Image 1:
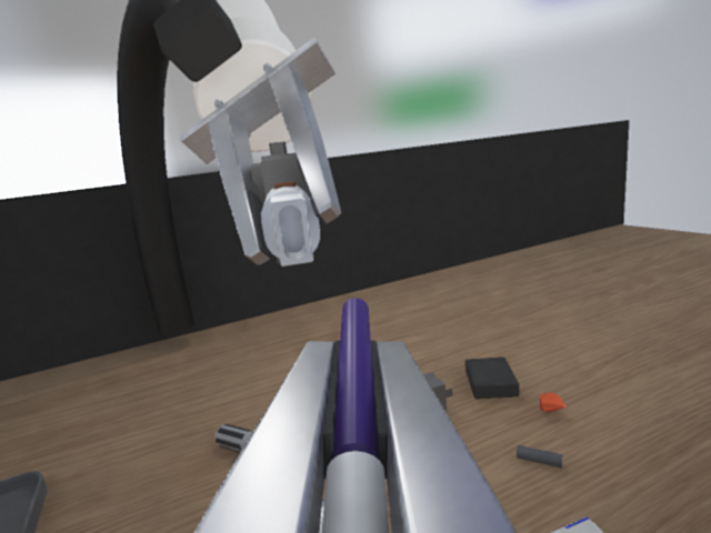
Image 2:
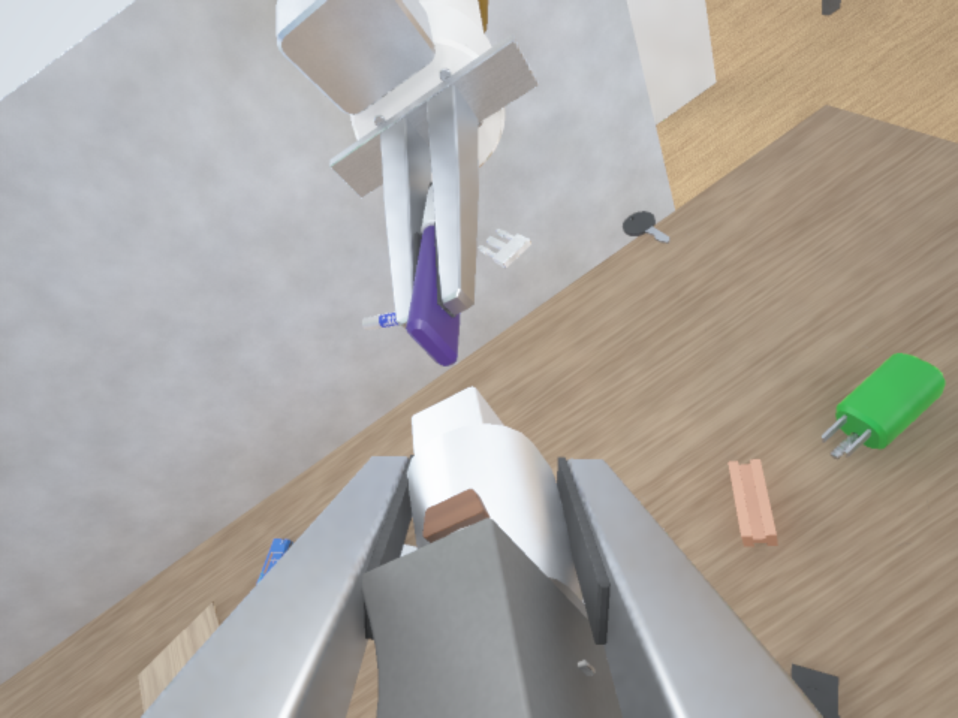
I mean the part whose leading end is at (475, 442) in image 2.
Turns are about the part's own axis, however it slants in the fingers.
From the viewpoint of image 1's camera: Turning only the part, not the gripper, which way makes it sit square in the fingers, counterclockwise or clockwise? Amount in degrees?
Counterclockwise, 28°
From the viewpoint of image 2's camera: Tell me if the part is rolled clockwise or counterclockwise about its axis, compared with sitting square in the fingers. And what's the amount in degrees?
Counterclockwise, 28°
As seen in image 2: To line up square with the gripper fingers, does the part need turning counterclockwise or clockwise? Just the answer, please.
Clockwise
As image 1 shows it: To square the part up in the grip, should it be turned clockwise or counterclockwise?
Counterclockwise
